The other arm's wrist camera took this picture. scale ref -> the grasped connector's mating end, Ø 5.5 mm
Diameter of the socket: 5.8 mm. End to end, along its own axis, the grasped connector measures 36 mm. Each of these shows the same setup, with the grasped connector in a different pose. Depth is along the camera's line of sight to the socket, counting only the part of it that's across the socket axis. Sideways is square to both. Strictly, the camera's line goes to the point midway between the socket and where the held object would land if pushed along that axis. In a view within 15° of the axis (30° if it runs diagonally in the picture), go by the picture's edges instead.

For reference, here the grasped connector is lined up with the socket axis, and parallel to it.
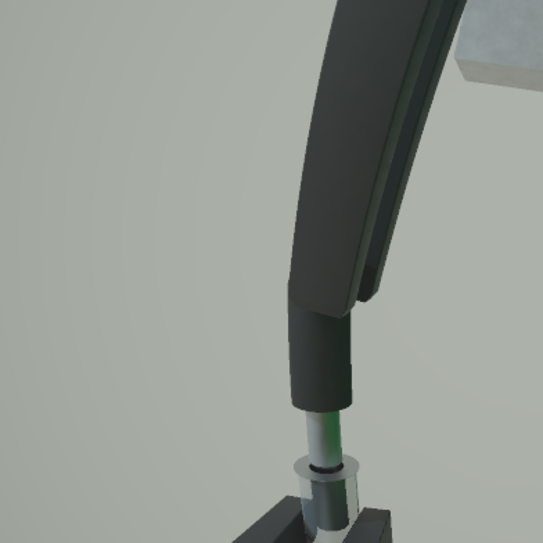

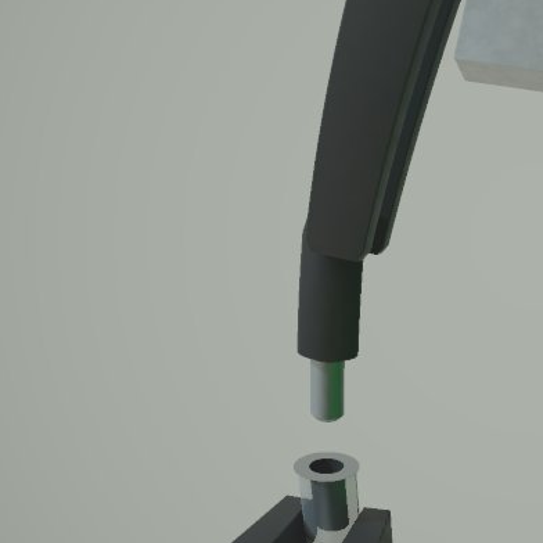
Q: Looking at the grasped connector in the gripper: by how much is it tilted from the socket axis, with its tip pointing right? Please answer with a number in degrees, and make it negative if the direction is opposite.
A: -3

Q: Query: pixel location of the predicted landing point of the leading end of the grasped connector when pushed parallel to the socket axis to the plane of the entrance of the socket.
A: [330, 461]

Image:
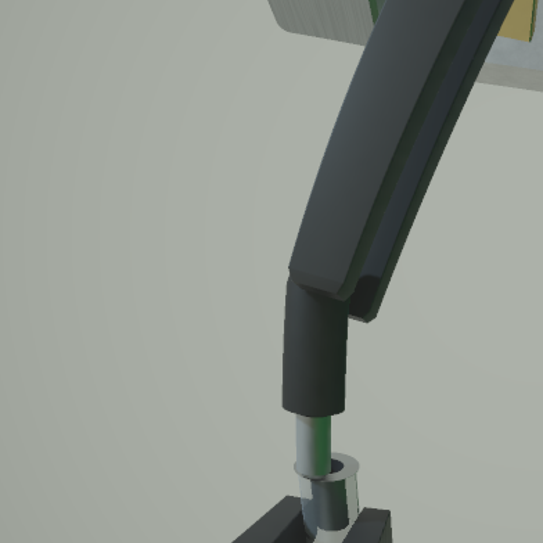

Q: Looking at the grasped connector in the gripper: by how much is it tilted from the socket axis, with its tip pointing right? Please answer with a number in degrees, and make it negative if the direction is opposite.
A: -4

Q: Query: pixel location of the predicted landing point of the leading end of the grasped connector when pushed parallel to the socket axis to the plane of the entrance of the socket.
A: [314, 476]

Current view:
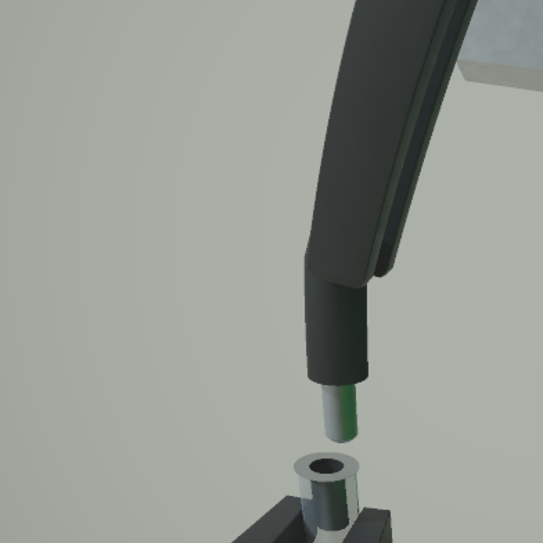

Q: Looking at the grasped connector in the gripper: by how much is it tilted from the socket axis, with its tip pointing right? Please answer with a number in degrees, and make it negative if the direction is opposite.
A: +1

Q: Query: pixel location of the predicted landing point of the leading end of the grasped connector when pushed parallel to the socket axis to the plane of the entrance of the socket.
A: [343, 461]

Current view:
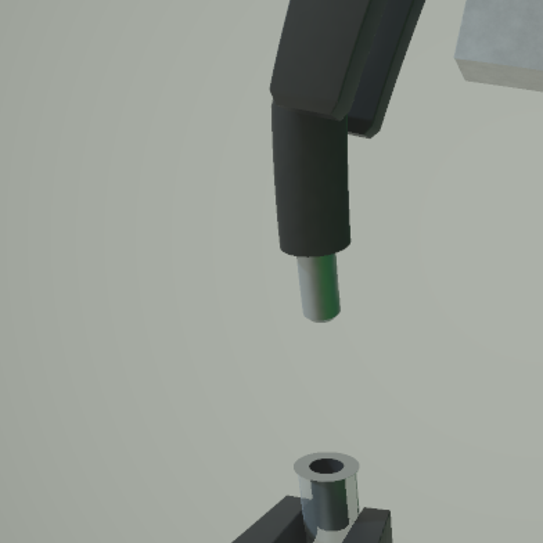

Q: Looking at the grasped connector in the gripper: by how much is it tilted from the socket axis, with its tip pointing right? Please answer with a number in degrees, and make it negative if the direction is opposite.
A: +6

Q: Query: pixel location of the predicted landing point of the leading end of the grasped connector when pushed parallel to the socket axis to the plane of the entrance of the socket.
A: [330, 481]

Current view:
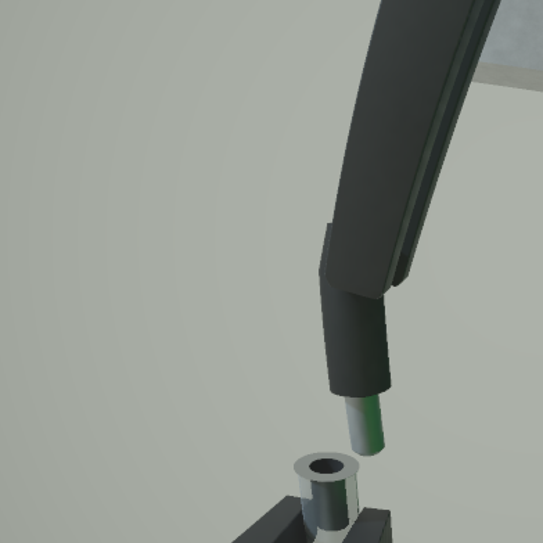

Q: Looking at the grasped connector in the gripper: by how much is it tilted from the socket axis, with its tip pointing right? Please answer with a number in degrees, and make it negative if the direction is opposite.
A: +5

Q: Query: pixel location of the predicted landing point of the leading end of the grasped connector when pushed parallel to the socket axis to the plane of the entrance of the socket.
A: [369, 467]

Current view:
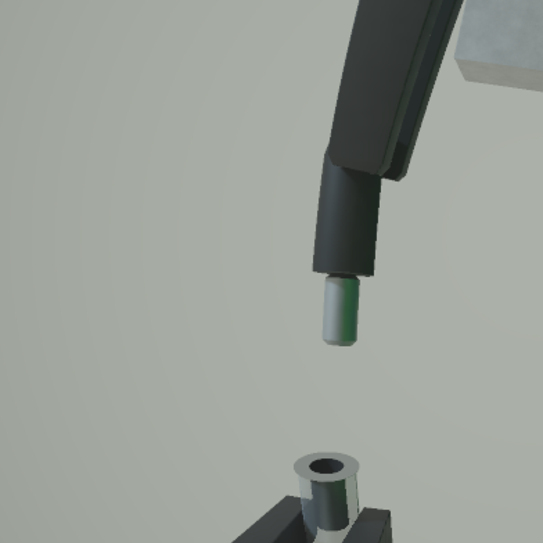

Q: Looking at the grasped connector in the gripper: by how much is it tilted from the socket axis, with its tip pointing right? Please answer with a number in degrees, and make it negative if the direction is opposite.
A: -3

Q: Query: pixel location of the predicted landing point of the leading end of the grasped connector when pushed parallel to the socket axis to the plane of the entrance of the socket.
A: [344, 464]

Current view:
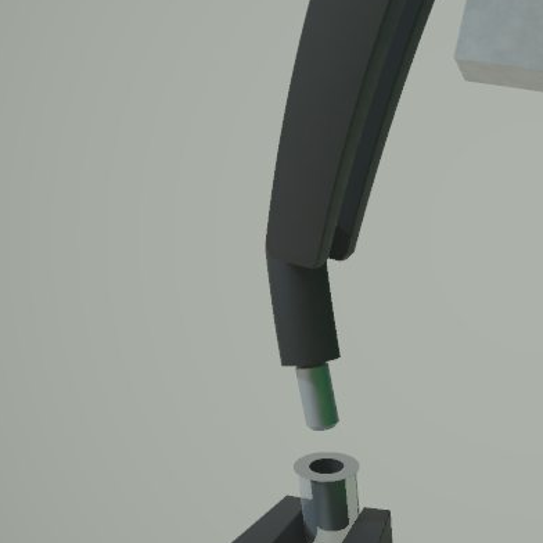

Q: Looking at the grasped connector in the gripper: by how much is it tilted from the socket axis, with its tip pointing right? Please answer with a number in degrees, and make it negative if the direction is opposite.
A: +8

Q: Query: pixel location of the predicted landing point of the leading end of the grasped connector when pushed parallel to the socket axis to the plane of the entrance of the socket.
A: [326, 463]
